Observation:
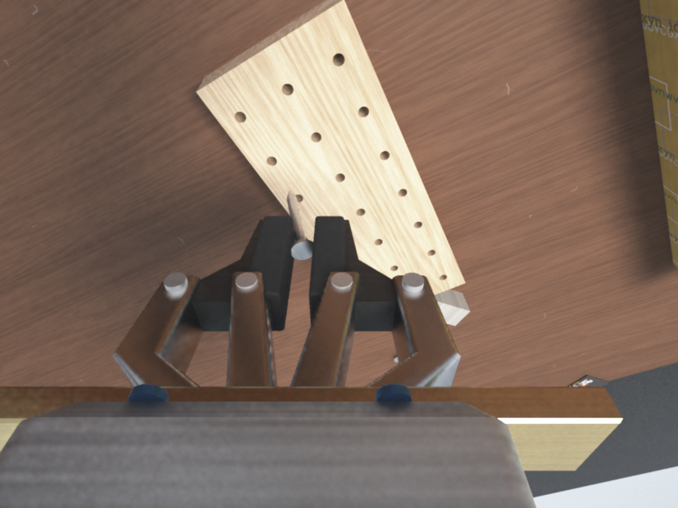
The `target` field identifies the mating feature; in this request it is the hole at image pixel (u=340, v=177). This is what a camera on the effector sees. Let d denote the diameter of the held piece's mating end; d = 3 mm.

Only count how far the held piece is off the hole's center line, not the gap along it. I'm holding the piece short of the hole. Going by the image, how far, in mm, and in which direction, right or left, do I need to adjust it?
18 mm, right
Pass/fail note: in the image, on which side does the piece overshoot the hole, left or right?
Left
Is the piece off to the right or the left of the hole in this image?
The left
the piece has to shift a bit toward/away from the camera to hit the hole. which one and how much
away, 15 mm
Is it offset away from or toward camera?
Toward
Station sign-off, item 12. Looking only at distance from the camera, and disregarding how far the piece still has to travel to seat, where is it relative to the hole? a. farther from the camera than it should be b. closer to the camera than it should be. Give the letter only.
b
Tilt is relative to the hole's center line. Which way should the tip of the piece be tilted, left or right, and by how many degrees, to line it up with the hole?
Right, 8 degrees
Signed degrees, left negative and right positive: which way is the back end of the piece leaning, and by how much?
+8°
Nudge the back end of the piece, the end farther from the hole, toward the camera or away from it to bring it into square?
Toward the camera
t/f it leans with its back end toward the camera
false
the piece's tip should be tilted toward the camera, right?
no
